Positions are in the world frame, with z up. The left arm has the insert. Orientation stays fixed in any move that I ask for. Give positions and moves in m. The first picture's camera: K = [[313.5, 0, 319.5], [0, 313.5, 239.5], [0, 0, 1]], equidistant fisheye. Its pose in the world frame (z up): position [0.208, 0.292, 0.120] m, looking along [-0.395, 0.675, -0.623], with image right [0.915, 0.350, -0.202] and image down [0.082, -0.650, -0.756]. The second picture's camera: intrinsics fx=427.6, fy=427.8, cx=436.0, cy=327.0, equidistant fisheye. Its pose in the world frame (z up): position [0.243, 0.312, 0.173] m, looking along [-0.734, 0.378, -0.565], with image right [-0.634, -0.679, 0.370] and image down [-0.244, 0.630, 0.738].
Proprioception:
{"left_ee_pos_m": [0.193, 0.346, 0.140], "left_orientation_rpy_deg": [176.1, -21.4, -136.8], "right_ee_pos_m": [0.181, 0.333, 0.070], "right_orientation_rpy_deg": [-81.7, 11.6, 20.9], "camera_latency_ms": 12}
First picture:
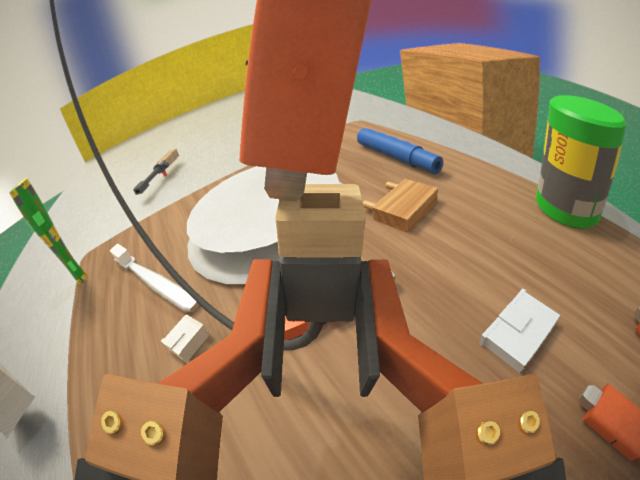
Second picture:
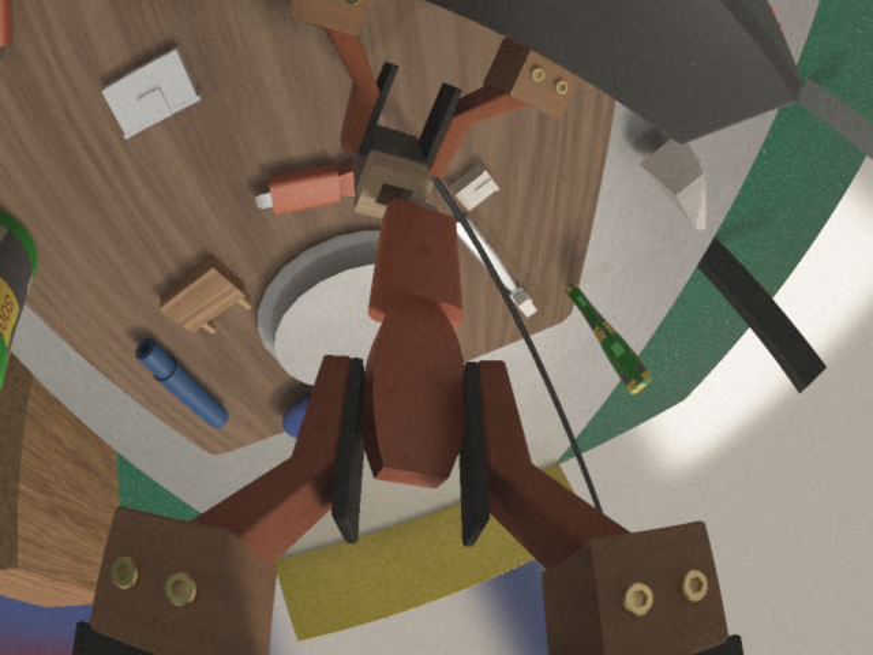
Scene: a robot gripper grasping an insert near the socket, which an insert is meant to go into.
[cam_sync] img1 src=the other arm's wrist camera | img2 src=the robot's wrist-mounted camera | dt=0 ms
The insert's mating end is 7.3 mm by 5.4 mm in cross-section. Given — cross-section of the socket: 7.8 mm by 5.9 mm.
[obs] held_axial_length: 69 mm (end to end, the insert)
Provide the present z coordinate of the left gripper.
0.140 m

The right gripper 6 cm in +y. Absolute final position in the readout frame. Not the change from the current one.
[0.181, 0.393, 0.070]
